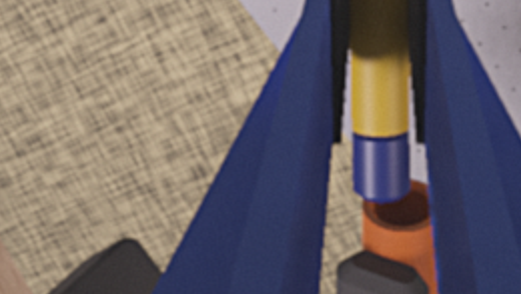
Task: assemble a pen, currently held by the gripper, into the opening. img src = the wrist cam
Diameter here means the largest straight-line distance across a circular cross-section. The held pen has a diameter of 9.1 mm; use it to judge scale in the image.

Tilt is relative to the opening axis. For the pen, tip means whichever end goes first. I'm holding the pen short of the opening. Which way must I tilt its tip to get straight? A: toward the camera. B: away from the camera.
B
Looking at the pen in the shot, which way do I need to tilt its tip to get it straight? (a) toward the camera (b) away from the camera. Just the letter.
b
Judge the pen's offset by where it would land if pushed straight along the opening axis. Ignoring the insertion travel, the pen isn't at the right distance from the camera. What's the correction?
Move it farther from the camera.
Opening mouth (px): (402, 203)
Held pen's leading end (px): (381, 193)
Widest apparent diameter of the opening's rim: 58 px
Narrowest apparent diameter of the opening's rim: 39 px
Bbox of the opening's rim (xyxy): [373, 184, 431, 223]
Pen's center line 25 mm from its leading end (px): (379, 34)
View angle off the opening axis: 51°
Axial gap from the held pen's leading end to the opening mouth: 5.6 mm
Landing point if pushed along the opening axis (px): (381, 222)
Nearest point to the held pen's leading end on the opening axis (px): (402, 175)
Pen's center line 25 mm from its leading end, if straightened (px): (381, 52)
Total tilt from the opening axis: 18°
